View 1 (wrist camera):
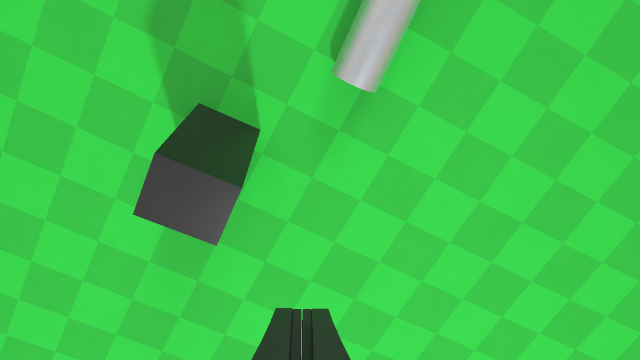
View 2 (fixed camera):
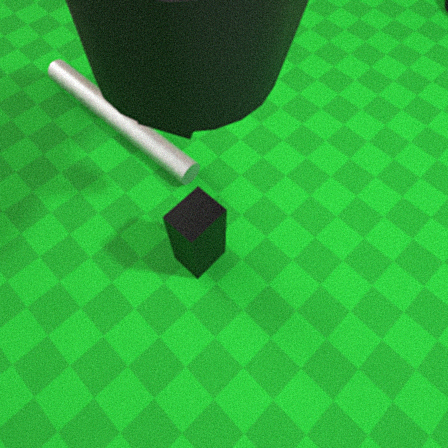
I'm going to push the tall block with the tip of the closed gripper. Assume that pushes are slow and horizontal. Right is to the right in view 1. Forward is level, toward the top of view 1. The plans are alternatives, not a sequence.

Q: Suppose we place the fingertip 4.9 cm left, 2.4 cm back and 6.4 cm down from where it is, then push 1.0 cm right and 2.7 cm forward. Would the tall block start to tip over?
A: Yes.

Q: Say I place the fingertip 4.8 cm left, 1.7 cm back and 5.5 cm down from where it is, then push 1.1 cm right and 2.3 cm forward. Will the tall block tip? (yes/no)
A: yes

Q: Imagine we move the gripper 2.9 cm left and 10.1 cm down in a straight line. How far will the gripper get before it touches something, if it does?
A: About 5.7 cm
